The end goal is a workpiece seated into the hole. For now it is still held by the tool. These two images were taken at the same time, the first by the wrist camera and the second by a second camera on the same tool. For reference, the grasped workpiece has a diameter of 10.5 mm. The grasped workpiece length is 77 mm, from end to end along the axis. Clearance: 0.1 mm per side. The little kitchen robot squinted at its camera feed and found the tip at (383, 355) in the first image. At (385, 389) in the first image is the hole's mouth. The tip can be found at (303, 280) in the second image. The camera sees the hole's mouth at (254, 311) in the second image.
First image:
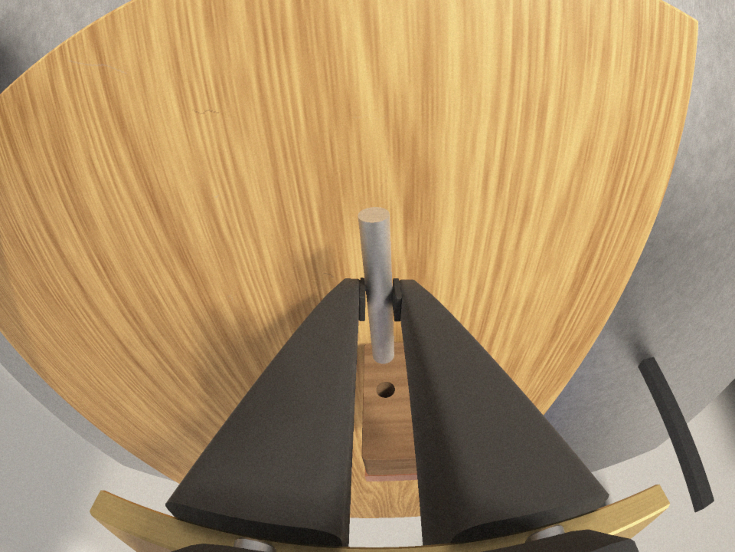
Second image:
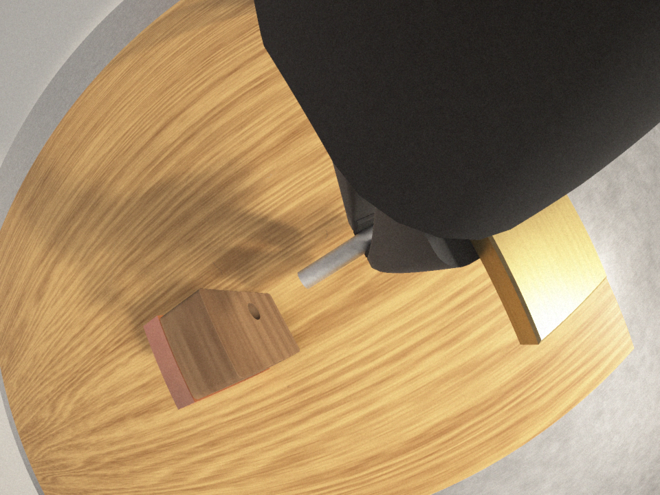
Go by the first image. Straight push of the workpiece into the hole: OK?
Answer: Yes. It's lined up and straight, so guide it straight in.
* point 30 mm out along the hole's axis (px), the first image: (383, 359)
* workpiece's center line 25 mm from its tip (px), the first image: (381, 321)
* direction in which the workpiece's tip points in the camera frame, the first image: [0.07, 0.76, 0.64]
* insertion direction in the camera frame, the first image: [0.07, 0.77, 0.64]
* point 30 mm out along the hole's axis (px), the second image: (297, 284)
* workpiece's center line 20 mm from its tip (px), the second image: (334, 260)
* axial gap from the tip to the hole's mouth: 34.0 mm
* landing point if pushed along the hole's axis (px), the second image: (253, 311)
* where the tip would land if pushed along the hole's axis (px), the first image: (385, 389)
